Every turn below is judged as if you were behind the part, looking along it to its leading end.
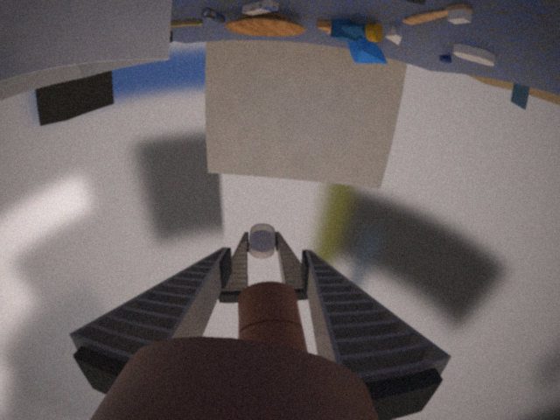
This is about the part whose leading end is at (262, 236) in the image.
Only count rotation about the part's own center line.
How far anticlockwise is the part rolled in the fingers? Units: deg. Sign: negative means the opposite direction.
6
